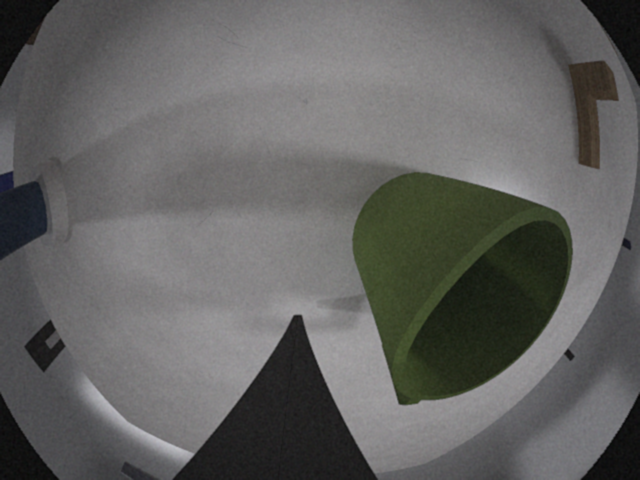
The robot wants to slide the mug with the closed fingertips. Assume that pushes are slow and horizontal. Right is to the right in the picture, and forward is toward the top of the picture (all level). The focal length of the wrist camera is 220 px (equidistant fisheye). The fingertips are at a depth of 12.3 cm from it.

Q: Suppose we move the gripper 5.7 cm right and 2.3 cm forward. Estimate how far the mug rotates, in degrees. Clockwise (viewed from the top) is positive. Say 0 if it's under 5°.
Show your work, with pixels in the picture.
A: The push goes from (298, 317) to (399, 283).
In the picture, it goes mostly right.
The center of mass is at (439, 276). Projected to the push's height, it's at (423, 258).
The push's line passes below the center of mass.
Pushing right, below the center of mass, turns it counterclockwise.
Answer: -15
